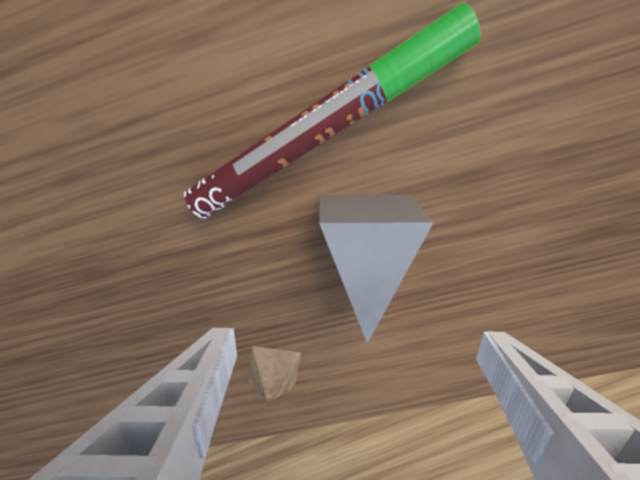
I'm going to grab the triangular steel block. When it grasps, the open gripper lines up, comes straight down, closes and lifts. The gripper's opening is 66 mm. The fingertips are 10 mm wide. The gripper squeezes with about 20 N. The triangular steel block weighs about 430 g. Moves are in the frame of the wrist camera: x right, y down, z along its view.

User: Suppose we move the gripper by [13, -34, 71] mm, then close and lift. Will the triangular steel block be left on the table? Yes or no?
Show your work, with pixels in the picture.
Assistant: Open fingertips: [300, 226] and [435, 228]
Their height above the table: 13 mm
Way in: clear.
The fingers overlap it by 24 mm from their tips.
Width at the pads: 40 mm
Once gripped, the pads press on it about 20° from head-on.
Weight: about 430 g
Center of mass: [367, 248], 9 mm horizontally from the middle of where it's gripped
The pads can hold that.
Answer: No
